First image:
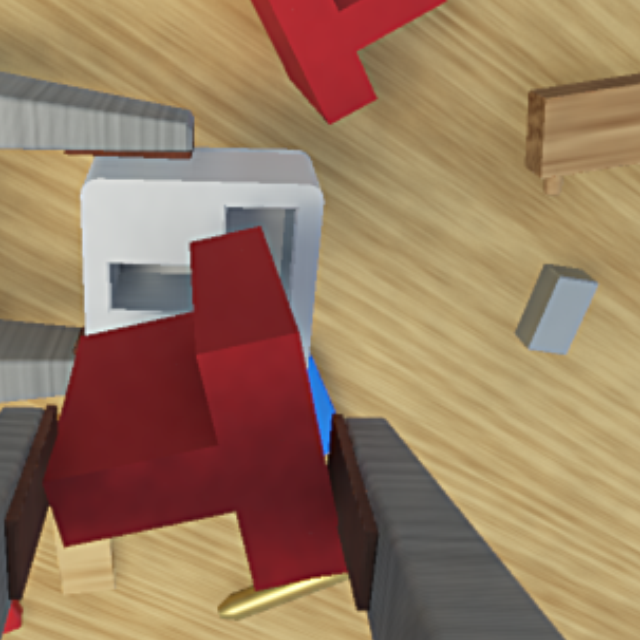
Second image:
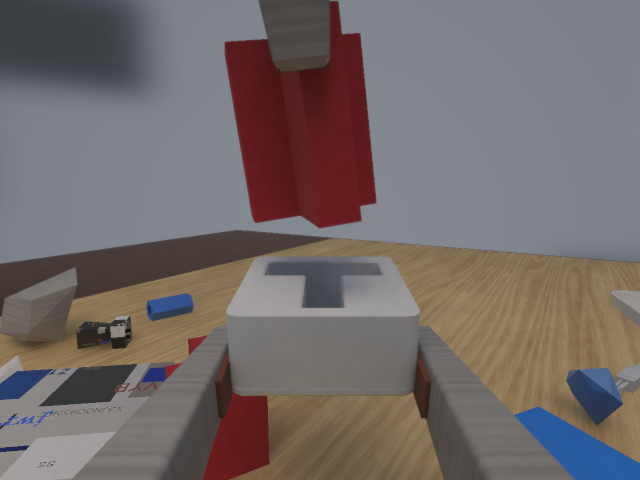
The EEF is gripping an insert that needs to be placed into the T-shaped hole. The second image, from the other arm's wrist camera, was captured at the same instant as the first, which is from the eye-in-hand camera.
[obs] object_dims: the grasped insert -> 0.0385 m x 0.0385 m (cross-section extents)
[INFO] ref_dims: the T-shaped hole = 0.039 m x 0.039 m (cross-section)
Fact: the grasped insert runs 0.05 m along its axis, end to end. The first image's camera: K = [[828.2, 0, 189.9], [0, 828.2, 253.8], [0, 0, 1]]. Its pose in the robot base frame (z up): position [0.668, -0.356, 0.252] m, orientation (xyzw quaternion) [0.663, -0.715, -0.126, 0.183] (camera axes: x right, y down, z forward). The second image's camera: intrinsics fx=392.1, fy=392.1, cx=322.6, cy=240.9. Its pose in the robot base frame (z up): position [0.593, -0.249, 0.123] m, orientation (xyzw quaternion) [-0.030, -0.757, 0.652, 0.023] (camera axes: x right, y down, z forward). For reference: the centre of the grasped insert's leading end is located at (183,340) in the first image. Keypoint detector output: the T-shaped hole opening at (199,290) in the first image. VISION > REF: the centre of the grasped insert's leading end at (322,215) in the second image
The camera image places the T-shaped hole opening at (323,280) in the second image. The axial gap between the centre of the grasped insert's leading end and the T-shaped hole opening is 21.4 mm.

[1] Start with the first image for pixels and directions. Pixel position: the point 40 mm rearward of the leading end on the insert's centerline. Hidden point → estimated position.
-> (187,449)

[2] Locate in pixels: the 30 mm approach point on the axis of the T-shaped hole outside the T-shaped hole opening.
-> (197,365)

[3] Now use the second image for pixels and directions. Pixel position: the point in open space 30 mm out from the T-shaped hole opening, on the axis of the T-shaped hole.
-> (323,184)

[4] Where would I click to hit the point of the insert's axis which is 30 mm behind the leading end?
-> (308,108)

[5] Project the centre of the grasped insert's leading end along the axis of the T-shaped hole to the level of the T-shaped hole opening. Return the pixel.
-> (322,283)

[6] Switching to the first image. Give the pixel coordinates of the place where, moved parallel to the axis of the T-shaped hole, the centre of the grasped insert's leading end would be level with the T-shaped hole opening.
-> (186,289)

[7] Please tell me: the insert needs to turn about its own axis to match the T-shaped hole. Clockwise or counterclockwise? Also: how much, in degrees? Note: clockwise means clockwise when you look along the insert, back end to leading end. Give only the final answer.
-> clockwise, 14°

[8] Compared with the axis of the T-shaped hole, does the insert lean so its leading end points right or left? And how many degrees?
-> left, 2°

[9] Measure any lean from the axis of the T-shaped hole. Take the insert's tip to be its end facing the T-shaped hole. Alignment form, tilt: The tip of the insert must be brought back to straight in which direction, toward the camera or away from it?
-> The tip must be brought back 7° toward the camera.

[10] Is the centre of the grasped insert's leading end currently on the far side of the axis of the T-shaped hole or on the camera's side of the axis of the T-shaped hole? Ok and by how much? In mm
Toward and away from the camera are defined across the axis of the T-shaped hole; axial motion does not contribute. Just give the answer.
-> 0 mm

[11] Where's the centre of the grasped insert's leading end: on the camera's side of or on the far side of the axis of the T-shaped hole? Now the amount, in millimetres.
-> 0 mm

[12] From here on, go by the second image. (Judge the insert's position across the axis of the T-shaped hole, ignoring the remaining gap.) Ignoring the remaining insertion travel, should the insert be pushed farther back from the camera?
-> Yes.

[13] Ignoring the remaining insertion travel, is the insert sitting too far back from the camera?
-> No.

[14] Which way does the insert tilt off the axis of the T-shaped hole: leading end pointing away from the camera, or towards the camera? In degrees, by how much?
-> towards, 2°
